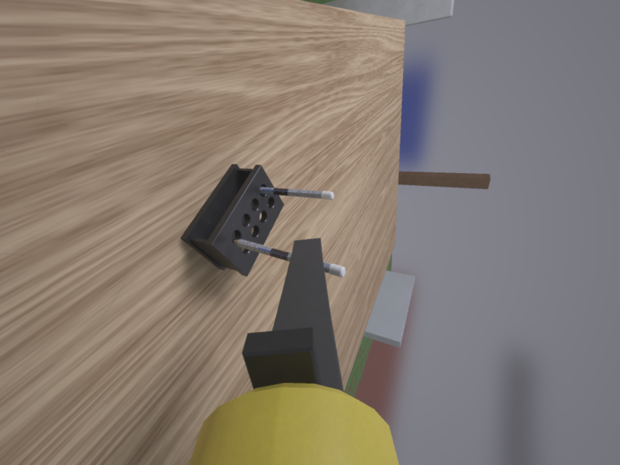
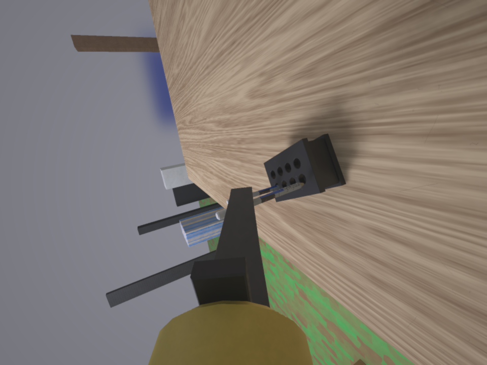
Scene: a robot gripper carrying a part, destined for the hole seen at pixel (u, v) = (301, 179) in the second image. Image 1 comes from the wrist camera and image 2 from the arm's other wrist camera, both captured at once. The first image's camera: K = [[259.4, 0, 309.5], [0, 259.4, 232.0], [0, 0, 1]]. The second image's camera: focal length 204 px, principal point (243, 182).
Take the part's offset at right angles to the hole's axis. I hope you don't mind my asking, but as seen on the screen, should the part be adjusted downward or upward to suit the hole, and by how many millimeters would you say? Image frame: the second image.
Upward, 5.2 mm
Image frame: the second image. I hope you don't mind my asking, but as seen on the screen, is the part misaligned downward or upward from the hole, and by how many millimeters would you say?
Downward, 5.2 mm
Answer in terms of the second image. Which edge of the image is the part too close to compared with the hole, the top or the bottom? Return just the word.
bottom
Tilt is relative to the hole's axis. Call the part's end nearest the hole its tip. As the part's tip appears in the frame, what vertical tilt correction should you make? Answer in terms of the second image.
Tip tilted down
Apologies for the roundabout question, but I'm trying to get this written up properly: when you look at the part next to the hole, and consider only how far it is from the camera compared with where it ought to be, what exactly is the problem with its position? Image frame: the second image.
It's too close to the camera
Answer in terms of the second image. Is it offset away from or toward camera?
Toward
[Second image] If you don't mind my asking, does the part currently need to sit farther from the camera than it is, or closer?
farther
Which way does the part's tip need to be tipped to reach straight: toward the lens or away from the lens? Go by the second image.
Toward the lens, by 5°.
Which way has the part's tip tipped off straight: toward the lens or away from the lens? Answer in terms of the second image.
Away from the lens, by 5°.
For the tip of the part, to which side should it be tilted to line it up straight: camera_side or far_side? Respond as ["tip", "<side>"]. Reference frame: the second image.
["tip", "camera_side"]
